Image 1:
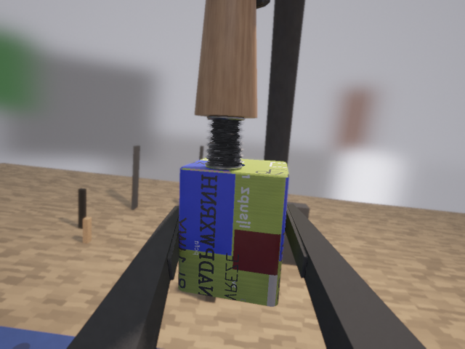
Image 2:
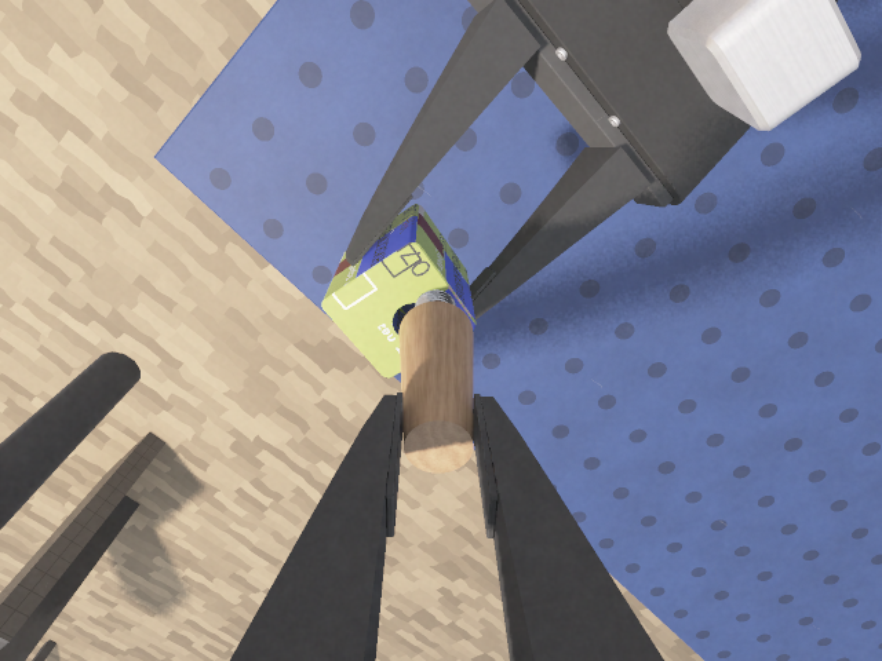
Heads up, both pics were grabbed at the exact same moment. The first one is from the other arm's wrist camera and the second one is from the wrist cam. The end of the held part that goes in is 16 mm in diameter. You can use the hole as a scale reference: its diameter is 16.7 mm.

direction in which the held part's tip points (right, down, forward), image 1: [-0.04, 0.99, 0.16]
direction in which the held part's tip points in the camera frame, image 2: [0.00, -0.48, 0.88]

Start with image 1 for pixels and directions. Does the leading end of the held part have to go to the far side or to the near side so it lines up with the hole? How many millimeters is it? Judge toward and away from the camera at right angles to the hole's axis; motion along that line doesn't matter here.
far side, 10.4 mm
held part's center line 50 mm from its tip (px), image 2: [437, 385]
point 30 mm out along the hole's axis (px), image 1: [229, 95]

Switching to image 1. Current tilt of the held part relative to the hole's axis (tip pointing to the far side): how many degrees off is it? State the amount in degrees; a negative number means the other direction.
0.0
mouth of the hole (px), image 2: [414, 322]
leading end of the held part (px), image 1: [223, 167]
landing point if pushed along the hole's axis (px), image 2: [435, 307]
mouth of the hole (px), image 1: [226, 164]
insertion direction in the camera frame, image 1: [-0.04, 0.99, 0.16]
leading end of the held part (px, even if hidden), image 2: [435, 307]
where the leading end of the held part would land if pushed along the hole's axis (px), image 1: [223, 167]
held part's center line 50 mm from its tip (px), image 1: [229, 37]
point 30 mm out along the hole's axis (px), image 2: [411, 365]

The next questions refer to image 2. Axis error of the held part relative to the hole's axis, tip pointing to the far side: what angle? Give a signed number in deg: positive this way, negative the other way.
0.0
